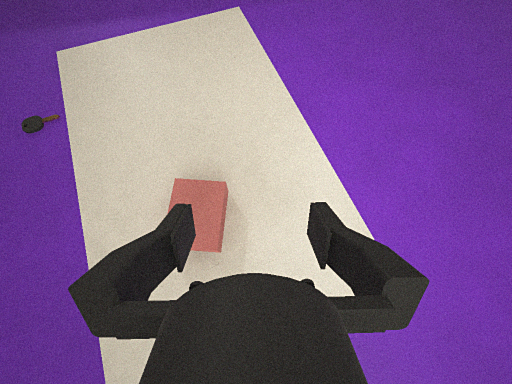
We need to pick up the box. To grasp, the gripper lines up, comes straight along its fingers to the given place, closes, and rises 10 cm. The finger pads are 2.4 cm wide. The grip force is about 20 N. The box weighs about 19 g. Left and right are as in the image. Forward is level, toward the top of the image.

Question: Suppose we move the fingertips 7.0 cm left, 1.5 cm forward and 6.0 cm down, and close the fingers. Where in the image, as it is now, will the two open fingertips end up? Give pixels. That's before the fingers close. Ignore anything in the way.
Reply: (135, 216) and (214, 215)

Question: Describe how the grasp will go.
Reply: A finger hits the box on the way in.
